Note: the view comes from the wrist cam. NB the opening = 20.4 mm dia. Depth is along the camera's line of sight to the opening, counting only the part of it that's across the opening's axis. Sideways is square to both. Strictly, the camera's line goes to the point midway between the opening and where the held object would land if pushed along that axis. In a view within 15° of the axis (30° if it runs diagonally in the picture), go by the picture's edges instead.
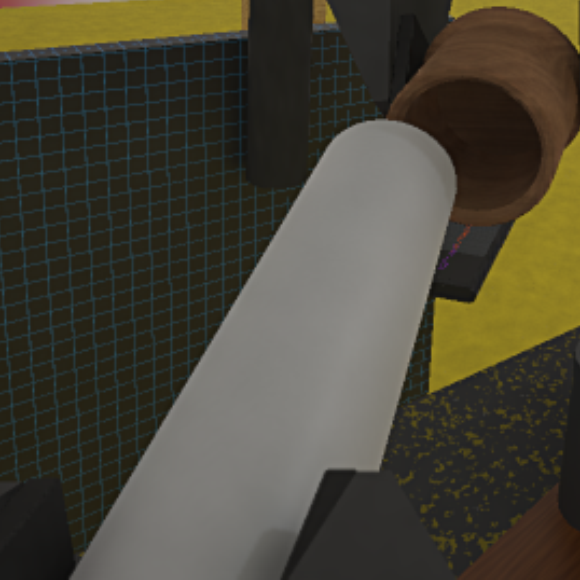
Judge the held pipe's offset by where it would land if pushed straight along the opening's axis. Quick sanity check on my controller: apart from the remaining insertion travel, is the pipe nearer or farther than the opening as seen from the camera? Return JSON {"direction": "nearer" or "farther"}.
{"direction": "farther"}
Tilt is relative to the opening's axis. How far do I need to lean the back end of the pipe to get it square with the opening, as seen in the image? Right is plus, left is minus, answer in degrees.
-8°
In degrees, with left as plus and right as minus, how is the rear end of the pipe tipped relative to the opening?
-8°
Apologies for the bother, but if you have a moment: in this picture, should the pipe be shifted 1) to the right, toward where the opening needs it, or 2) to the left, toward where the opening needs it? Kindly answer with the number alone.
1
